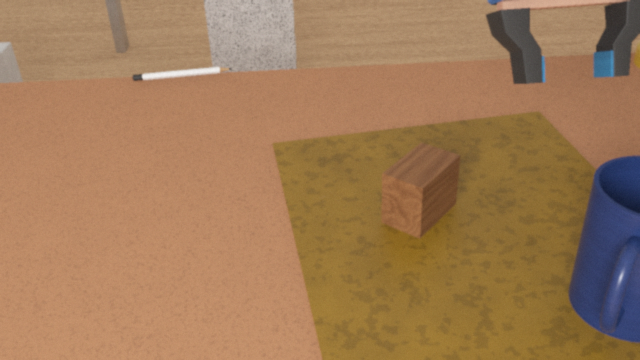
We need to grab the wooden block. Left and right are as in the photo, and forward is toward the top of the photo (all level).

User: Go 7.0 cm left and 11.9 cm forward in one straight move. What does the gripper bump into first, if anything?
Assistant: Nothing
